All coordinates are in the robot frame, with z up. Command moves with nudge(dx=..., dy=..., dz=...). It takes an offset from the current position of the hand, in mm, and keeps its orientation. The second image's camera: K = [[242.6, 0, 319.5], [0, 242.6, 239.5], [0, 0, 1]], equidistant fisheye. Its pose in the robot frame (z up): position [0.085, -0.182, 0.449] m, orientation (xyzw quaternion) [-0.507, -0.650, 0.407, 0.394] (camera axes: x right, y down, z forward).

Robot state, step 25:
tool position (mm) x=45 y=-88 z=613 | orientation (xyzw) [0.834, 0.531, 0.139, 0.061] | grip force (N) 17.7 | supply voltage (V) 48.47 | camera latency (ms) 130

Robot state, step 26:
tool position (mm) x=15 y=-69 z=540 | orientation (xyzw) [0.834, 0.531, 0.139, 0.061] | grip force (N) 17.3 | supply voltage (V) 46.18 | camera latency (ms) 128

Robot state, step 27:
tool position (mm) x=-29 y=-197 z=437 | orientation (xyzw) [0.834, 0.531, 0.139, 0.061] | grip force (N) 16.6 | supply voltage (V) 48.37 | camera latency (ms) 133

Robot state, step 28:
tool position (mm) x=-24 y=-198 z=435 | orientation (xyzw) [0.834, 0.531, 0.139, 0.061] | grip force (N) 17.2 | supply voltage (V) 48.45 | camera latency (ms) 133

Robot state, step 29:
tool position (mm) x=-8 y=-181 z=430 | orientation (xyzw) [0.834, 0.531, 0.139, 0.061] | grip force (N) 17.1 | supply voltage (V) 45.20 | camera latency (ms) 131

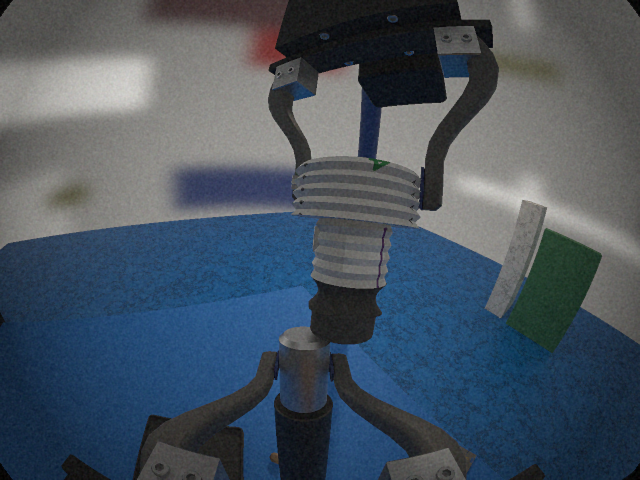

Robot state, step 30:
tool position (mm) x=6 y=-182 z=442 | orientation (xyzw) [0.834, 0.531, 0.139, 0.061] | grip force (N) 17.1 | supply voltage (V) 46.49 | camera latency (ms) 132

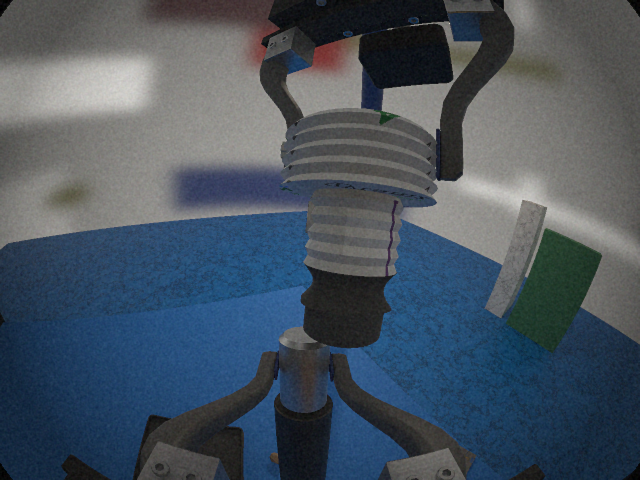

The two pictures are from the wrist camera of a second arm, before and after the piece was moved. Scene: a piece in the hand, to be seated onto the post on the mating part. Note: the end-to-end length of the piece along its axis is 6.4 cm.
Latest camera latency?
132 ms

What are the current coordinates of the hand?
x=6 y=-182 z=442
